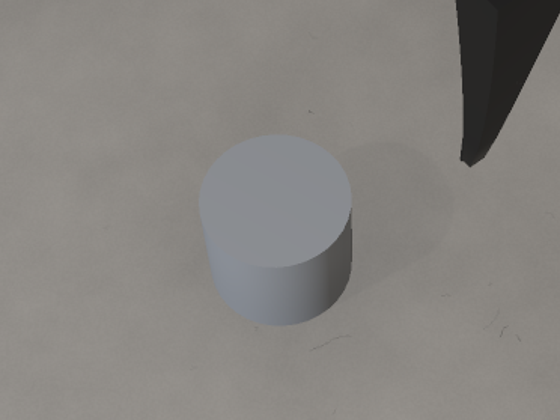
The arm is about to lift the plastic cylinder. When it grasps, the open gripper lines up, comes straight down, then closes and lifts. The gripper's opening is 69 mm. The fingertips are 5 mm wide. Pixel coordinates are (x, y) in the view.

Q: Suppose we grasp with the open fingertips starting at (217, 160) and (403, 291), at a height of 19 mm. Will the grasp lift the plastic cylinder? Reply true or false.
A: true
